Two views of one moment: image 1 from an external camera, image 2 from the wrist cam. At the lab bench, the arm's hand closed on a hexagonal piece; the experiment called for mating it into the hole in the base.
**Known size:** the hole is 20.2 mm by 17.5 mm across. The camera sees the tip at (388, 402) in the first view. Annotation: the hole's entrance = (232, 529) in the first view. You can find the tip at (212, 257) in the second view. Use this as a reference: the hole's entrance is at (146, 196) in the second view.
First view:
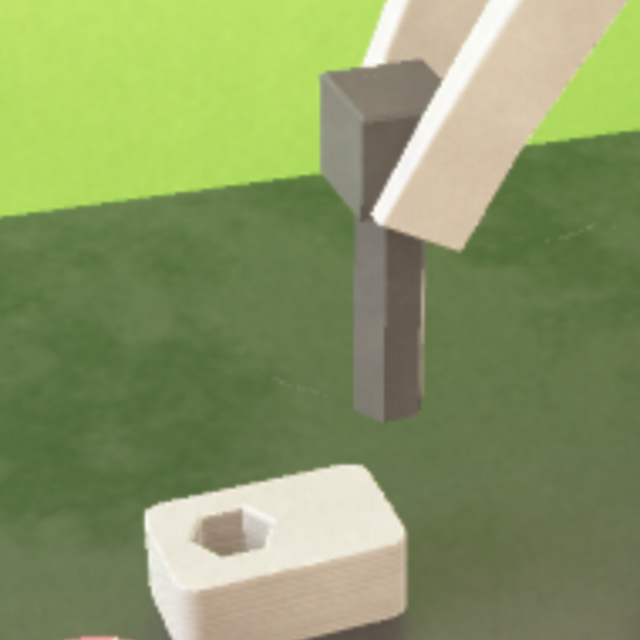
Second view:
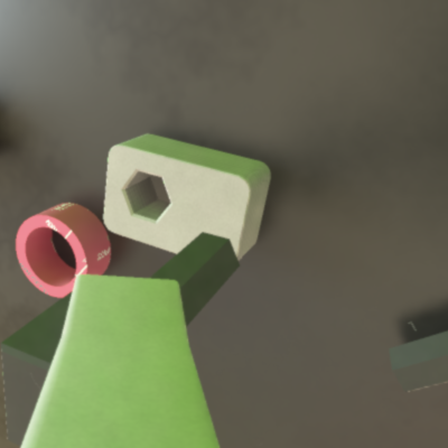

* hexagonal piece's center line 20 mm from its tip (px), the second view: (186, 284)
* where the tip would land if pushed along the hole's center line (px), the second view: (244, 228)
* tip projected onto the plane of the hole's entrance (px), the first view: (388, 497)

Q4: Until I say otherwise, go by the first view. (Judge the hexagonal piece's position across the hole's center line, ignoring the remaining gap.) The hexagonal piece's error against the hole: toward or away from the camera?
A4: Away

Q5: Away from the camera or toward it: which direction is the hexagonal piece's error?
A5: Away from the camera.

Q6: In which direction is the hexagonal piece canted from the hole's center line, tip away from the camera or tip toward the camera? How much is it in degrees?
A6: away, 1 degree

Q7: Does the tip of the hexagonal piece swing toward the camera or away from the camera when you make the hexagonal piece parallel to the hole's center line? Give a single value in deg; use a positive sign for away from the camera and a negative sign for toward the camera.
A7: -1

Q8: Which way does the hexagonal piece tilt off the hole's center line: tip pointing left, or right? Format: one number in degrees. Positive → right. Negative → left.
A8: -1

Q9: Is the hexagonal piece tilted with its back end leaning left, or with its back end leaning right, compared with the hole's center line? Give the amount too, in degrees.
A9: right, 1 degree

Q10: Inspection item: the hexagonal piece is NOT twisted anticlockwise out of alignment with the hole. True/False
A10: False

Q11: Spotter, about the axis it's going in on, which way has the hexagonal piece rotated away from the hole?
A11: Counterclockwise

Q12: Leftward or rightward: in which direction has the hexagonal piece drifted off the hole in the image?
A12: Rightward

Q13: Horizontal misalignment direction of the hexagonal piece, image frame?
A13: right

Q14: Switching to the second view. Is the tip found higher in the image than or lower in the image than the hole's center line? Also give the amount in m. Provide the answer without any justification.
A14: lower, 0.006 m

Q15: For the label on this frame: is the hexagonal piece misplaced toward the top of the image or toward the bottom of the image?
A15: Bottom
